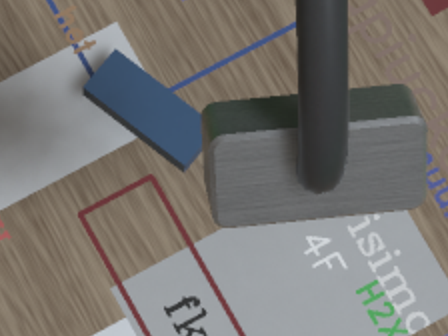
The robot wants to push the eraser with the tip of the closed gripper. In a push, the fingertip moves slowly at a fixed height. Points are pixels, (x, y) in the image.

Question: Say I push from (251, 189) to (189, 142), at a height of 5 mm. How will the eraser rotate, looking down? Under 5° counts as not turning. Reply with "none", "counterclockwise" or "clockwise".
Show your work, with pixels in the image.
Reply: In the image, it goes mostly left.
The center of mass is at (149, 110).
The push's line passes through the center of mass.
Pushing left, through the center of mass, slides it with almost no turn.
Answer: none
